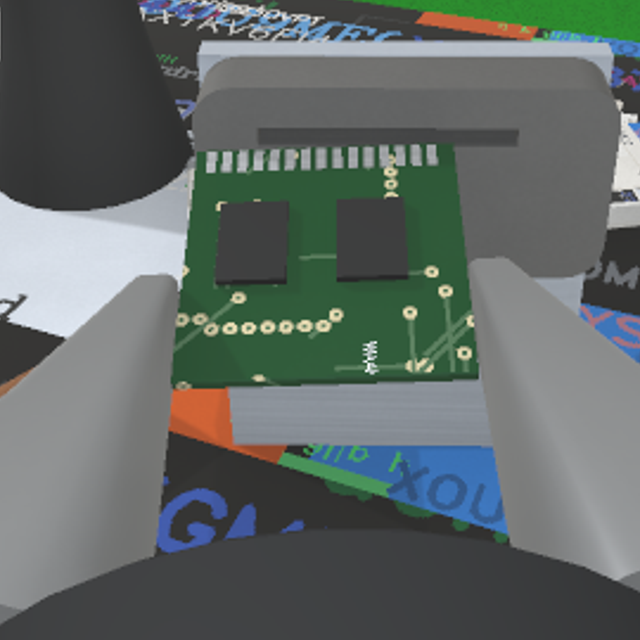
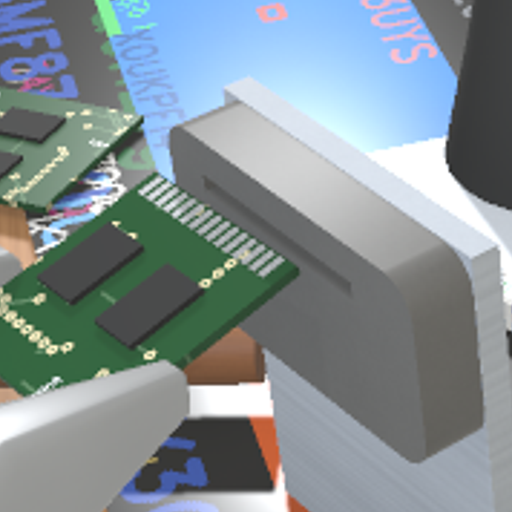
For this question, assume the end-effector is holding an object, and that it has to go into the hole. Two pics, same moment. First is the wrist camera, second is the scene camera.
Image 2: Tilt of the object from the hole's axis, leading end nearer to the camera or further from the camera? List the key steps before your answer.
If it were straight, the object would be seen about 67° from end-on
It's seen about 76° from end-on
Its rear end leans 76 - 67 = 9° further from the camera, so its leading end points nearer to the camera
=> nearer

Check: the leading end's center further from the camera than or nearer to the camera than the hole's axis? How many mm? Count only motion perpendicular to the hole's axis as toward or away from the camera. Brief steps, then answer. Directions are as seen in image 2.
Image 2: leading end at (226, 220), hole at (275, 235)
Image 1: leading end at (325, 150), hole at (387, 137)
Let g be the gap along the axis, d the offset away from image 2's camera, and s the offset downward in image 2
s ≈ -4.4 mm
In image 2 it looks 4.8 mm out along the axis: 0.92 g + 0.4 d = 4.8
In image 1 it looks -8.0 mm across the axis (right is positive): -0.81 d + 0.58 s = -8.0
Solving: g = 2.3 mm, d = 6.7 mm
=> further, 6.7 mm

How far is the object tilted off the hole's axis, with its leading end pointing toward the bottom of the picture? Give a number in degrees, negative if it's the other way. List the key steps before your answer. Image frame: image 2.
Leading end at (226, 220)
30 mm back along its center line: (40, 365)
If it were straight, that would be at (17, 315)
The difference has a component of 55.4 px toward the bottom of the picture
At about 8.01 px/mm, that's 55.4 / 8.01 = 6.9 mm
Its rear end leans asin(6.9 / 30) = 13° that way, so its leading end points toward the top of the picture
=> -13

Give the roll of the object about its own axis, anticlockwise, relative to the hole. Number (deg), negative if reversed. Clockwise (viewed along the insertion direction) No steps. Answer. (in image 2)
1
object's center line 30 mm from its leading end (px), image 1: (324, 347)
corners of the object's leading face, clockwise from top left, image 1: (197, 150), (453, 141), (452, 150), (199, 158)
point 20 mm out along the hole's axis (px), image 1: (389, 224)
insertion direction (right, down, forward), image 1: [0.02, -0.52, 0.85]
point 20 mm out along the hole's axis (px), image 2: (139, 298)
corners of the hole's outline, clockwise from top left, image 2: (202, 174), (350, 282), (352, 299), (205, 191)
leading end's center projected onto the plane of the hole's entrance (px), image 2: (241, 213)
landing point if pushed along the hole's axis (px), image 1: (326, 141)

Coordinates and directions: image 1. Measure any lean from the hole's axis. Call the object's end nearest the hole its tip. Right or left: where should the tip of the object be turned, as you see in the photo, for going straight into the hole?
right

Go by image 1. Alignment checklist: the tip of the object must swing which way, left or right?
right
